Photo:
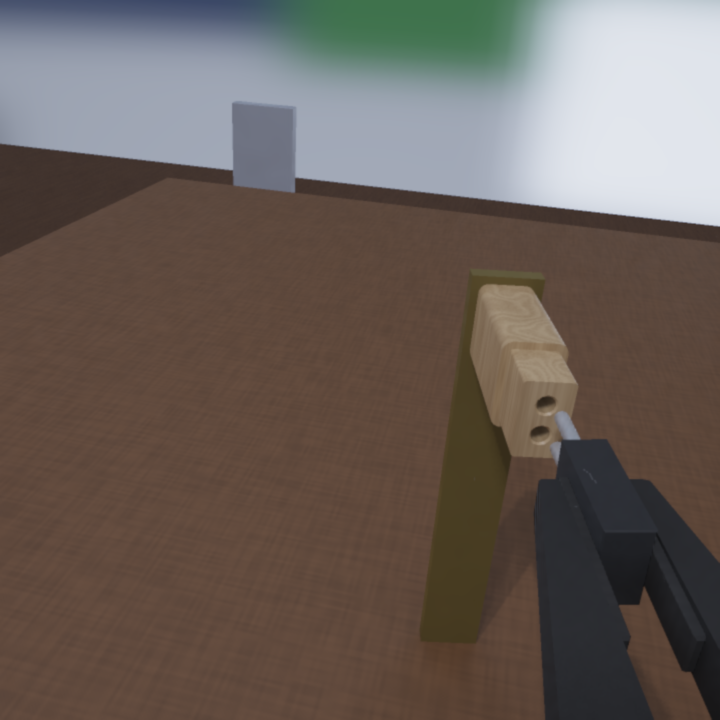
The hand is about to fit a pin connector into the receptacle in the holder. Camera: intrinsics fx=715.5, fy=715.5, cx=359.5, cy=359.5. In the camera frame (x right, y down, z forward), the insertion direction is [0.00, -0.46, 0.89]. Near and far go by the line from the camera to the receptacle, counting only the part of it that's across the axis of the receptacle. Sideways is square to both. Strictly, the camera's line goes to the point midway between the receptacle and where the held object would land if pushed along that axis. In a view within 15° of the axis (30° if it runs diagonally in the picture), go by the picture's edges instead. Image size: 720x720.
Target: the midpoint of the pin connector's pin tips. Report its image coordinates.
(558, 432)

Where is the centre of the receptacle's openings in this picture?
(543, 420)

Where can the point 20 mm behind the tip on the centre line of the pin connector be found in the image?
(584, 488)

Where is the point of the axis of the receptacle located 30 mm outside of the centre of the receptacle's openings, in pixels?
(579, 503)

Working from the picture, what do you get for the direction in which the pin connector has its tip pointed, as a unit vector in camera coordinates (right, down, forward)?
[-0.01, -0.46, 0.89]

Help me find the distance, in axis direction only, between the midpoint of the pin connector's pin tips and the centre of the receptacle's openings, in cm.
0.61

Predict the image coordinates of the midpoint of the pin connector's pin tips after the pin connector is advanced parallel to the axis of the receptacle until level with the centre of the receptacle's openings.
(552, 418)

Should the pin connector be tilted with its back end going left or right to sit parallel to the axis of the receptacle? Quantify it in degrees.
0 degrees

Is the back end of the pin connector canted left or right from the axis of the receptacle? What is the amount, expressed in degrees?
0 degrees

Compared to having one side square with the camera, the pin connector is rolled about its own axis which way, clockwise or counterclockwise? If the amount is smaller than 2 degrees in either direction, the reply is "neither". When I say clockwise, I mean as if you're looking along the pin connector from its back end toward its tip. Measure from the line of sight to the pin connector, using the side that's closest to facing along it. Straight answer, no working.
Clockwise

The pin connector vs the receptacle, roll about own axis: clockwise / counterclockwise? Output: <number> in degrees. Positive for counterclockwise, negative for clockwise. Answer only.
4
